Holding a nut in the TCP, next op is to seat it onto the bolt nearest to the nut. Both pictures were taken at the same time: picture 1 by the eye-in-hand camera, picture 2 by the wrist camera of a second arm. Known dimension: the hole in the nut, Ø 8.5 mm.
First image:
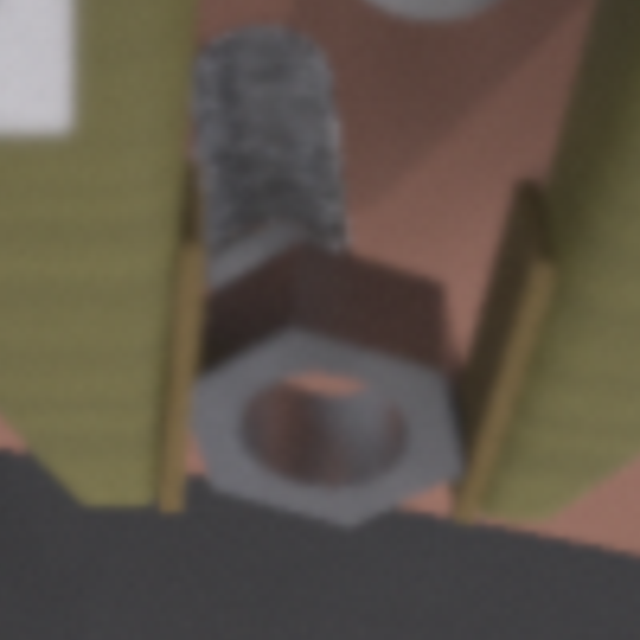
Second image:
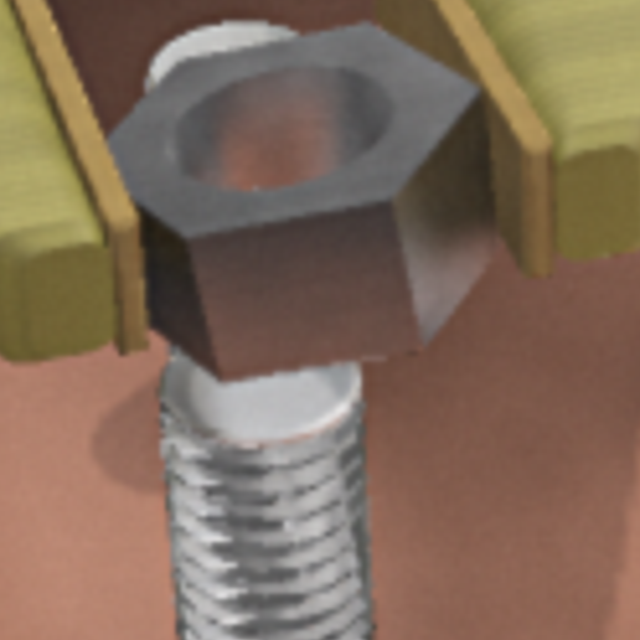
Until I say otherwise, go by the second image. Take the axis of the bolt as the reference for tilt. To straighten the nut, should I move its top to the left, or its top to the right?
Top to the right
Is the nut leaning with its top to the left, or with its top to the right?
Top to the left
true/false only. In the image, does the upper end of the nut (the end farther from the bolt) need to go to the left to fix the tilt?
false
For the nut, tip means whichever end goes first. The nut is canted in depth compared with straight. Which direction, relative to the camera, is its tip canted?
Toward the camera
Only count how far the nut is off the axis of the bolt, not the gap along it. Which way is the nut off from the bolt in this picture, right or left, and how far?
Right, 2 mm
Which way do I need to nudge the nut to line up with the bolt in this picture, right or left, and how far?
Left, 2 mm
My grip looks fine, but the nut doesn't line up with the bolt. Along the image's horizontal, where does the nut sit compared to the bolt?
To the right of it.
